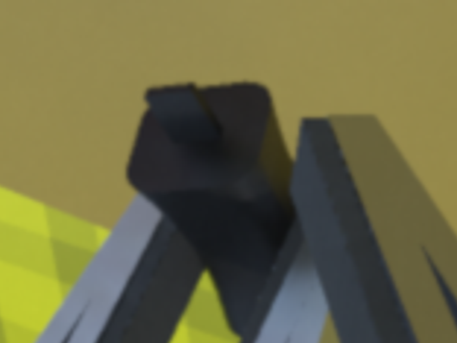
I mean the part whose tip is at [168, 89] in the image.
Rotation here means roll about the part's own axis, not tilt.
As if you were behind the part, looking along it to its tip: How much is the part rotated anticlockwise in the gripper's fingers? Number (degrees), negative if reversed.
-13

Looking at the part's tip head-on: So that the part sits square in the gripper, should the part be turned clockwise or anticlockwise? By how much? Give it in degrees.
clockwise, 13°

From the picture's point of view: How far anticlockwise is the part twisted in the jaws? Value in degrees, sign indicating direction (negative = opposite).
+13

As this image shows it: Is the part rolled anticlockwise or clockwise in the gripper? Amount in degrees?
anticlockwise, 13°
